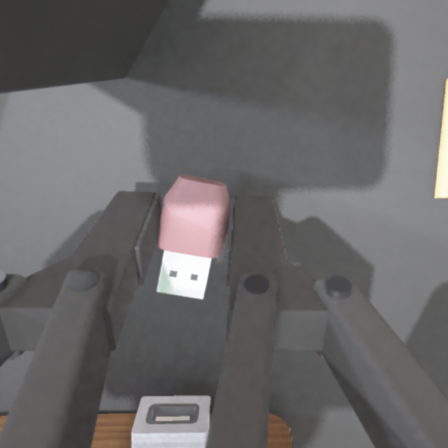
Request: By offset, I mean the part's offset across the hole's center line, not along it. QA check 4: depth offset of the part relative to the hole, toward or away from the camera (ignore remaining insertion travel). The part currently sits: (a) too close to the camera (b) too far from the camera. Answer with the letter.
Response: a
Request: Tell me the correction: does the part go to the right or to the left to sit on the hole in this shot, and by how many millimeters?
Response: To the left, 2 millimeters
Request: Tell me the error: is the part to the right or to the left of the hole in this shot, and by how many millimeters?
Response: To the right, 2 millimeters
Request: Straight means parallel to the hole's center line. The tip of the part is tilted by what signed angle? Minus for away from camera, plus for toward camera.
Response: +4°
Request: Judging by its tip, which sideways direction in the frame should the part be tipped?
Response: Right
